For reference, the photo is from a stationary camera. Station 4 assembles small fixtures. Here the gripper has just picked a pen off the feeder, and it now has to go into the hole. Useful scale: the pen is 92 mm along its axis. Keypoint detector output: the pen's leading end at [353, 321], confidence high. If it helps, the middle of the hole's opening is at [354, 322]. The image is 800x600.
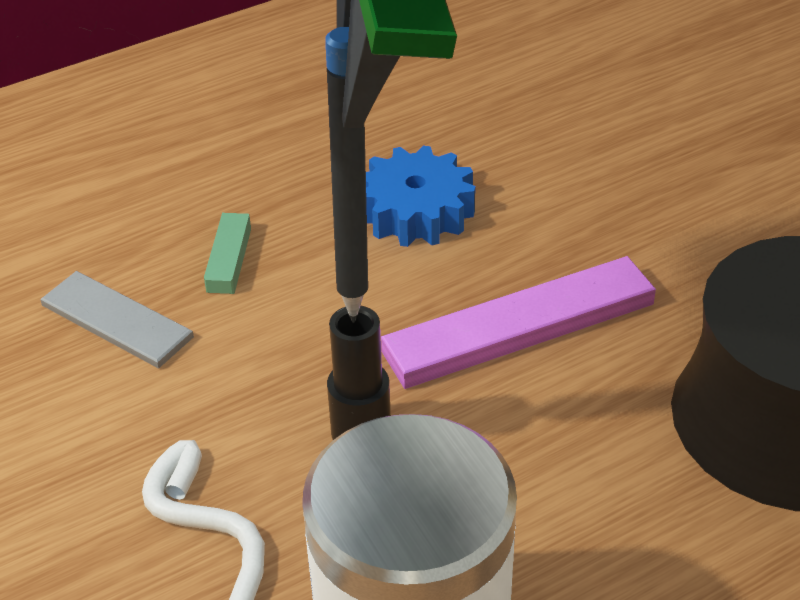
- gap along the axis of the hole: 0.0011 m
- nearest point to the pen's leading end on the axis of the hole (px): [354, 319]
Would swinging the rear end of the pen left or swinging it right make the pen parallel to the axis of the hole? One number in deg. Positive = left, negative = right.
1
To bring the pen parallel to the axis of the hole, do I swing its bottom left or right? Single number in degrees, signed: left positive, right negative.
-1
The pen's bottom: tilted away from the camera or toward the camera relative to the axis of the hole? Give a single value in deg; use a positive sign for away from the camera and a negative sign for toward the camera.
0
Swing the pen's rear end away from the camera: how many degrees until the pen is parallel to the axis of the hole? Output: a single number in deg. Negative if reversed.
0
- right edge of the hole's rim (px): [371, 321]
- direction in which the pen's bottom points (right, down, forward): [0.00, 0.72, 0.69]
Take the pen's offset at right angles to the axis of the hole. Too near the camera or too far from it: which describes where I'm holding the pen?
Too near the camera.
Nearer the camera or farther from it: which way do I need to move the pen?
Farther from it.
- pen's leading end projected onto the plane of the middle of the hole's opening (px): [353, 324]
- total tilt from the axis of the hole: 1 degree
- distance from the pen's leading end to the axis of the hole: 0.0006 m
